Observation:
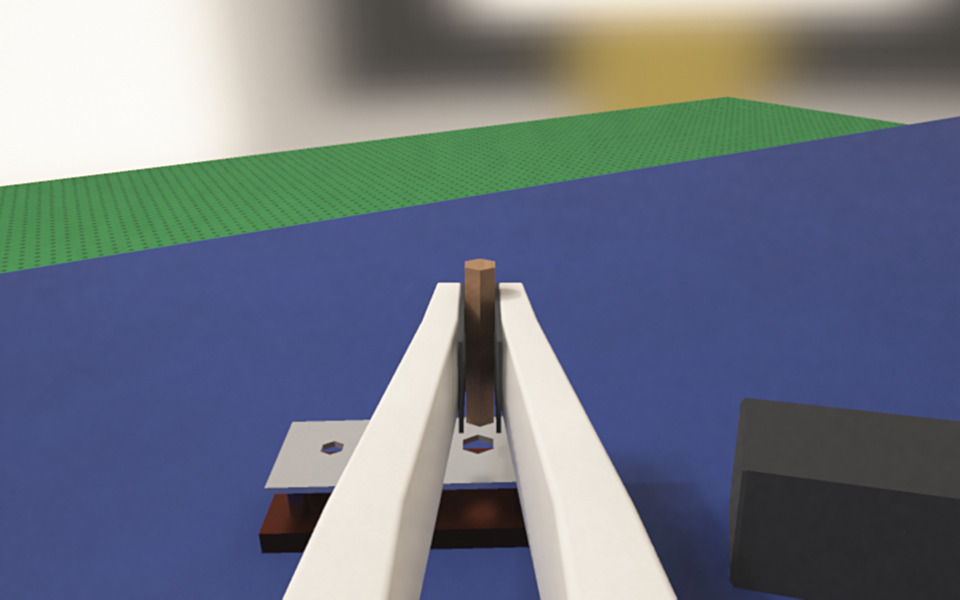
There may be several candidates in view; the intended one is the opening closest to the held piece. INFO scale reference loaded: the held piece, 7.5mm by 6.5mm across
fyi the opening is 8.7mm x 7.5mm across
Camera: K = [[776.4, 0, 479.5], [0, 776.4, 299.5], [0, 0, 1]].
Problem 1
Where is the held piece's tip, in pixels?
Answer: (479, 418)

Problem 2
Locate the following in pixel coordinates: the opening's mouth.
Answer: (478, 444)

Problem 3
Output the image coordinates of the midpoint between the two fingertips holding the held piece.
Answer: (479, 324)

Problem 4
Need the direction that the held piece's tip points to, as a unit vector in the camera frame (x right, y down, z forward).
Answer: [0.00, 0.93, 0.38]

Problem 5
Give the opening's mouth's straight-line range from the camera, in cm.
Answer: 19.1 cm

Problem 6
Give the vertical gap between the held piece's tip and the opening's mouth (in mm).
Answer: 9 mm

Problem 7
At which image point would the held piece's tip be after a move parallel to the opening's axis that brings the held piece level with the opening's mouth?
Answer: (481, 453)

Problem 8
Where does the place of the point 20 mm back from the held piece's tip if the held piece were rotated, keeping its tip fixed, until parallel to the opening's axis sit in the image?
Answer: (477, 340)

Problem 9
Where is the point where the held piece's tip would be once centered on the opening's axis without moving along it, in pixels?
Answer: (476, 410)

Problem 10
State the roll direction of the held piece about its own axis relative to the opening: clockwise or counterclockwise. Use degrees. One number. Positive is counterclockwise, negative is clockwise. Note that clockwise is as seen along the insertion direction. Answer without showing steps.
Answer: 0

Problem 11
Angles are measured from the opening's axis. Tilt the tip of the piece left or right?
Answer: Right

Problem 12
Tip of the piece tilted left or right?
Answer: Left

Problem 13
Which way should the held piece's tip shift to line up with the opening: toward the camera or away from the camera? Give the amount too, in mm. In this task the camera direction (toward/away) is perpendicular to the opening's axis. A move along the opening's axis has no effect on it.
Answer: away, 4 mm

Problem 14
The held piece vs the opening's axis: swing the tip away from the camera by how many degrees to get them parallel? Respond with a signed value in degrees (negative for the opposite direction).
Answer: 0
